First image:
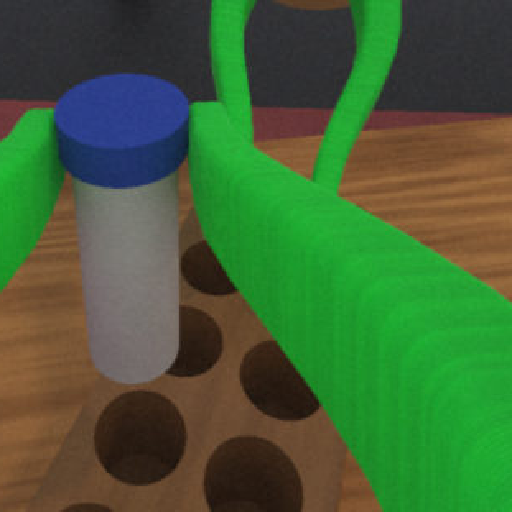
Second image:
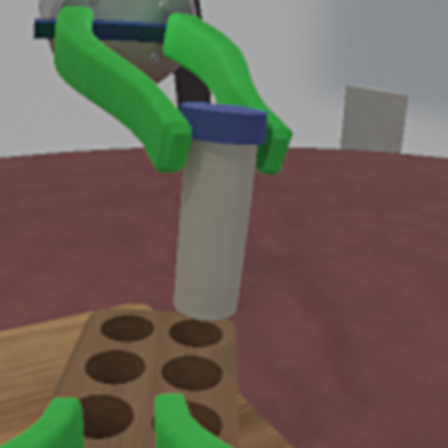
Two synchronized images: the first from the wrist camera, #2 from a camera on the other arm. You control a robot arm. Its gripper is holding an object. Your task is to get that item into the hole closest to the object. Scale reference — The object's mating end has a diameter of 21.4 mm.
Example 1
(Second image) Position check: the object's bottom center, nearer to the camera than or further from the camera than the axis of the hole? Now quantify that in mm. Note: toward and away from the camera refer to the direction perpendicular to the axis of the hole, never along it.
Nearer, 2.8 mm

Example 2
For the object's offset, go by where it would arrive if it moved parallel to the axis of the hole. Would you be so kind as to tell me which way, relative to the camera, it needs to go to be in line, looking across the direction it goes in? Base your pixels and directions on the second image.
Away from the camera

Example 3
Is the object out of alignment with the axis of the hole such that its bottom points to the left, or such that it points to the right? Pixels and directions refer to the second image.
Left
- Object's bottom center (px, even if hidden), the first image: [134, 343]
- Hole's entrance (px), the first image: [140, 434]
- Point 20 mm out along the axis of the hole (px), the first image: [140, 383]
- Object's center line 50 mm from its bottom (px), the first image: [125, 175]
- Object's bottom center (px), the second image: [204, 307]
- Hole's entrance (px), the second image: [192, 372]
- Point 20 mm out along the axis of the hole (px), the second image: [195, 325]
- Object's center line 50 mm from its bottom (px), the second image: [219, 160]
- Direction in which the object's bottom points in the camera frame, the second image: [-0.04, 0.86, 0.51]
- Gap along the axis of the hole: 29.2 mm
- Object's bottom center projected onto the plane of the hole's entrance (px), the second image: [199, 377]
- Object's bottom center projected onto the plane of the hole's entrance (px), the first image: [134, 419]

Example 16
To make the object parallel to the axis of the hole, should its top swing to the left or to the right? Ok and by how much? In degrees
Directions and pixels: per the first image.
Right, 2°
